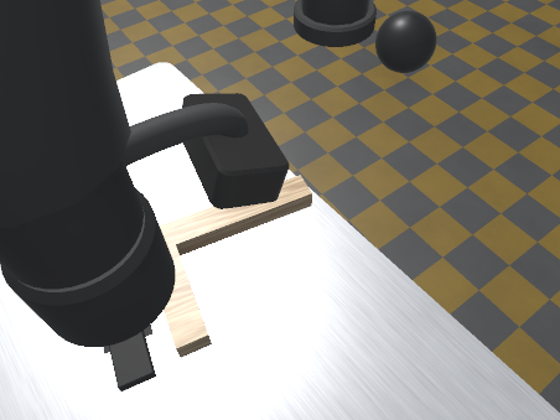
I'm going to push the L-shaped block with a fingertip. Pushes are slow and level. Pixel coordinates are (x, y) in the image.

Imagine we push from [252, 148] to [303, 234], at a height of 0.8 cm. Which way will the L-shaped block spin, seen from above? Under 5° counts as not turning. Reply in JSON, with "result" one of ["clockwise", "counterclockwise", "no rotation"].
{"result": "clockwise"}
